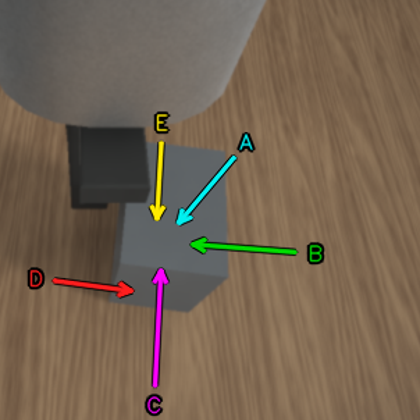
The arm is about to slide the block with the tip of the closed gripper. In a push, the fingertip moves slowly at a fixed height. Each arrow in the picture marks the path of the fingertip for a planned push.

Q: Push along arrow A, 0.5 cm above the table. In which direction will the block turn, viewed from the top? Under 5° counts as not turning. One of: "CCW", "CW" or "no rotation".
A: no rotation
